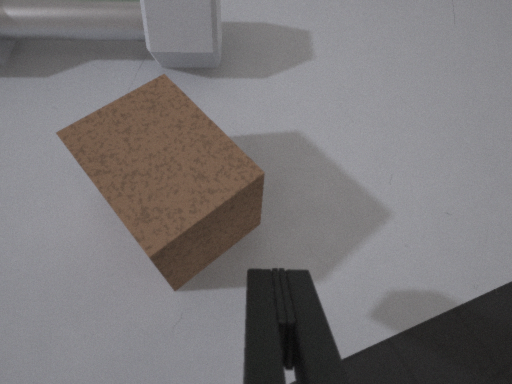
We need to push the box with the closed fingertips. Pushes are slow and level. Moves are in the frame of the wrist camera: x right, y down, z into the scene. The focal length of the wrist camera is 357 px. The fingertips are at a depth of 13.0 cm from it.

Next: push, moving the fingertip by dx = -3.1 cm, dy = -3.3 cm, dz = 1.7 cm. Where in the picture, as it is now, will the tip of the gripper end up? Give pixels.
[200, 197]

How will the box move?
It slides along with almost no turn.

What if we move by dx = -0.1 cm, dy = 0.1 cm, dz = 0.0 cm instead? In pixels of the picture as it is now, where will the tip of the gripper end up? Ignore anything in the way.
[273, 288]

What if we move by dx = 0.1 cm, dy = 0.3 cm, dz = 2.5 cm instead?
[276, 279]

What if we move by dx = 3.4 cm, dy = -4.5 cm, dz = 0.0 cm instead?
[370, 162]

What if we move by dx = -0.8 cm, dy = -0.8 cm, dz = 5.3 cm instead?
[255, 244]

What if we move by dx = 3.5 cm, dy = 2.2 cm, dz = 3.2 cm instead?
[349, 317]

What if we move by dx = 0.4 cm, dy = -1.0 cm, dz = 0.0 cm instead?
[288, 260]
